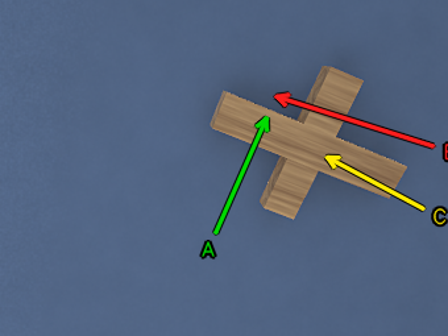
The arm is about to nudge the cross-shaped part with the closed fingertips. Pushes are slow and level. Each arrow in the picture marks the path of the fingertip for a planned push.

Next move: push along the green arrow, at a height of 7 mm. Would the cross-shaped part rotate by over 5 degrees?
Yes
